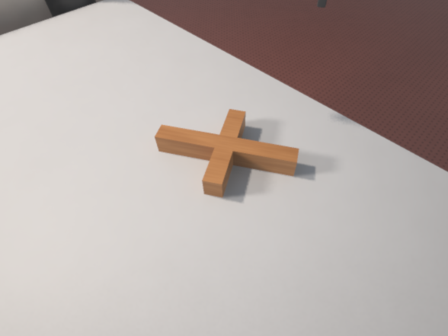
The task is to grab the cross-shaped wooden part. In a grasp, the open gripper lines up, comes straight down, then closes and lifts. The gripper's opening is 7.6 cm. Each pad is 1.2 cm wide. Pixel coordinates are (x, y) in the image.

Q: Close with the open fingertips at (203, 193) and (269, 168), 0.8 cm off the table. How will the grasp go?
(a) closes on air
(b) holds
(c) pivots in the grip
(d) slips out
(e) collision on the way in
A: e
